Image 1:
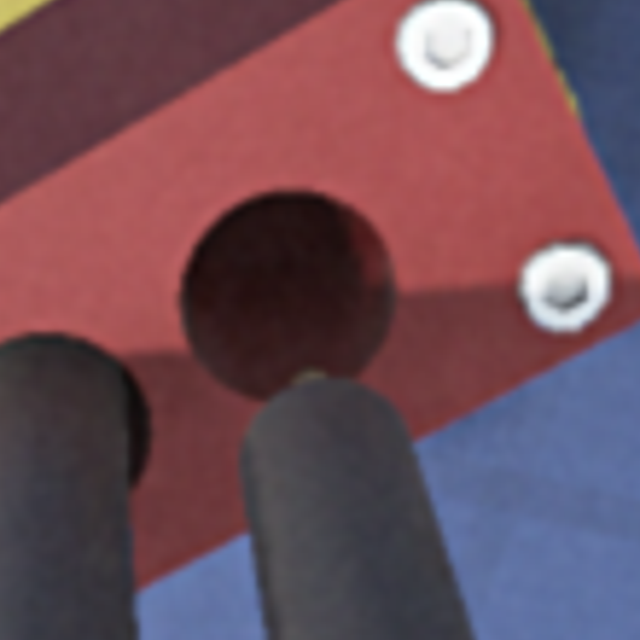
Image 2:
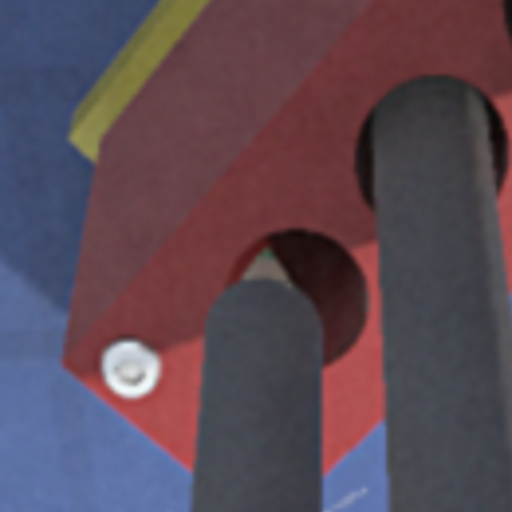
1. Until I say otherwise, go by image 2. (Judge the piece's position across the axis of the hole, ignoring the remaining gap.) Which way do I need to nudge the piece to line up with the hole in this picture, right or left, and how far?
Right, 3.3 mm
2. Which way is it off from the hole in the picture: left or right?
Left
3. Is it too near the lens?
Yes
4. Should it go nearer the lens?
No
